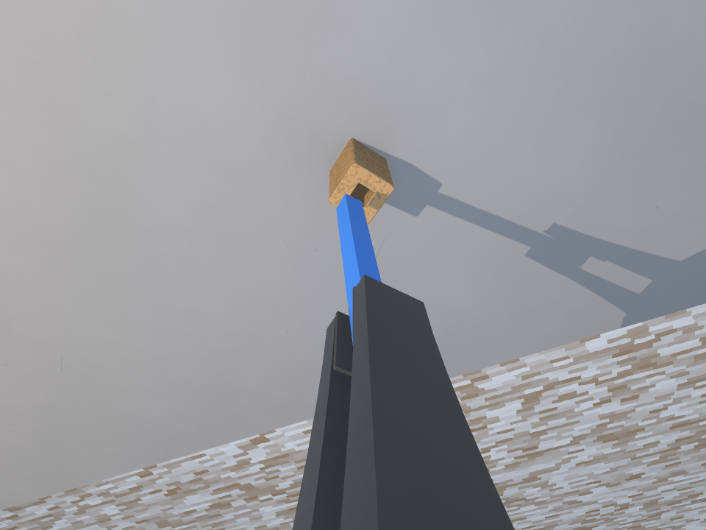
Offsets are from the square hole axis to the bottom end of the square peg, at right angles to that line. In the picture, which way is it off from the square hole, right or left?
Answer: left
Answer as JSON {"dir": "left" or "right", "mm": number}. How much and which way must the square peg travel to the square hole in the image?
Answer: {"dir": "right", "mm": 5}
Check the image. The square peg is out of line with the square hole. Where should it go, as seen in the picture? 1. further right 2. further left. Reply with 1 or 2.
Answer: 1
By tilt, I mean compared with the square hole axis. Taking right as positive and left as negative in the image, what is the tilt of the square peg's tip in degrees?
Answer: -3.0°
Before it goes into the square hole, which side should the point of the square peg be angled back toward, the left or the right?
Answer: It should be angled back toward the right.
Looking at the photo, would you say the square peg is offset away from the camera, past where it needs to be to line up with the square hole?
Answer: No
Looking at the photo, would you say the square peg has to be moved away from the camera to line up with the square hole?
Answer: Yes
